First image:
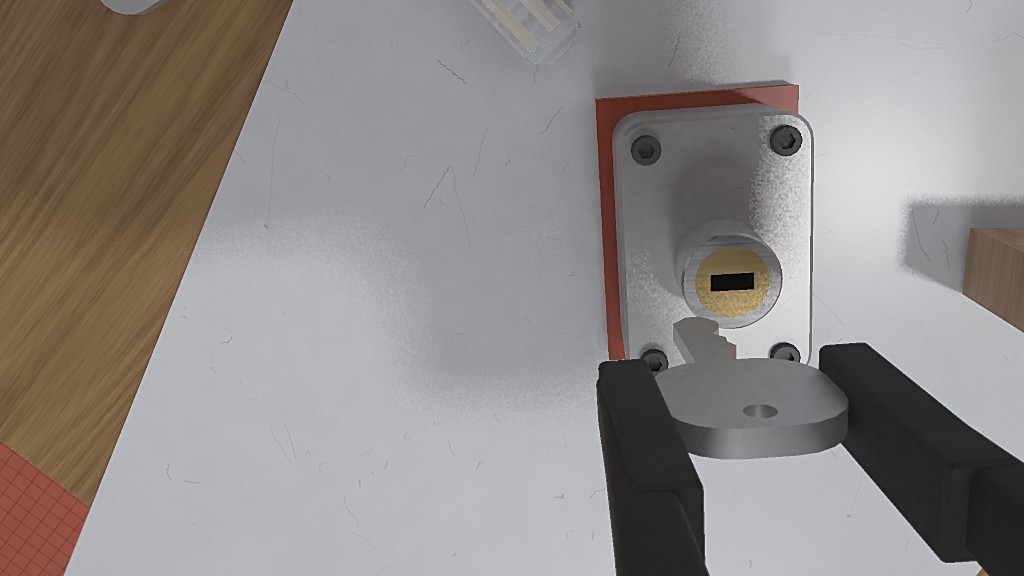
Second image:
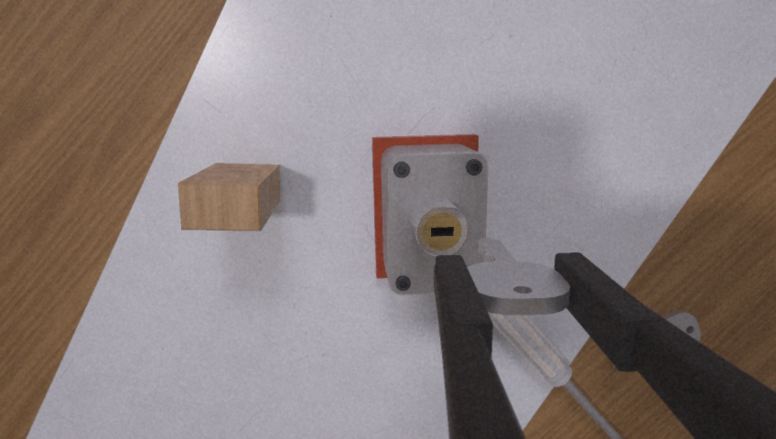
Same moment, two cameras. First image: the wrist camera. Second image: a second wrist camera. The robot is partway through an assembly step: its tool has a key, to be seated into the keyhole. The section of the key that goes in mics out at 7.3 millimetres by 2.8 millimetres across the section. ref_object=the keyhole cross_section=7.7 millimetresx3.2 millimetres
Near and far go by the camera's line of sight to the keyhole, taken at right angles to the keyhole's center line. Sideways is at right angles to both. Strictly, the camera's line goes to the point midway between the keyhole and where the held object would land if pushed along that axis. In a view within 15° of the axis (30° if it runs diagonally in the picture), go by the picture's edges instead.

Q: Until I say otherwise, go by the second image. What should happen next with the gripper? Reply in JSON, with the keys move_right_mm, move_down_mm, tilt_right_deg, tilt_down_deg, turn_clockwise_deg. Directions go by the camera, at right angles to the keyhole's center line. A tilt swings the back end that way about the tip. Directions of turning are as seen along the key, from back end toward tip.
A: {"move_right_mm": -9.4, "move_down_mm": 2.0, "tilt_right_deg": 4, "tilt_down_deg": 0, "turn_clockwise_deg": 0}
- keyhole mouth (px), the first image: [732, 282]
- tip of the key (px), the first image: [692, 325]
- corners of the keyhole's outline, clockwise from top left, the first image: [710, 274], [753, 272], [753, 289], [710, 291]
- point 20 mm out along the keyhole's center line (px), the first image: [753, 314]
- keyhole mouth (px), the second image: [442, 231]
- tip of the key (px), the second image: [485, 242]
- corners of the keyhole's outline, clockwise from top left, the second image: [431, 227], [453, 226], [453, 235], [431, 236]
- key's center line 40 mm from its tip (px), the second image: [522, 298]
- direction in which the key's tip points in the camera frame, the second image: [0.00, -0.26, 0.97]
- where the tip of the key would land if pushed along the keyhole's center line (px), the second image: [470, 225]
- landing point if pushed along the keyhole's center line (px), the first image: [679, 294]
